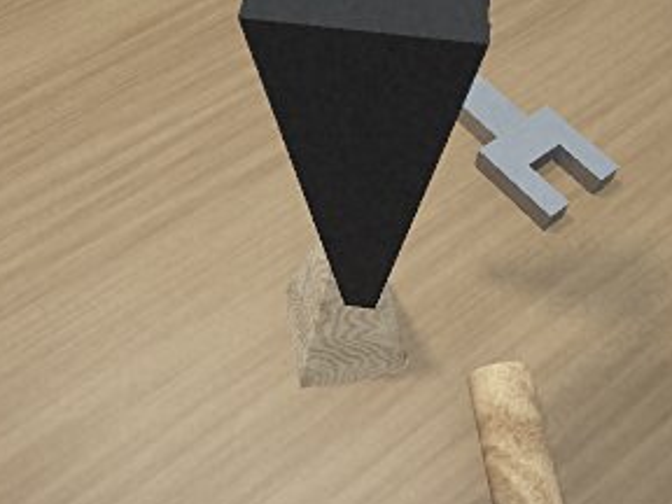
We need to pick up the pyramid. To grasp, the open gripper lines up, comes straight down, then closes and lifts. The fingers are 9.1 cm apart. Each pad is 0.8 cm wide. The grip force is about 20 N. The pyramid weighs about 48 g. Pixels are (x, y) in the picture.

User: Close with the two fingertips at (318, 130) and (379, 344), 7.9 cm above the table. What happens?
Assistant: It's held firmly, and lifts cleanly.
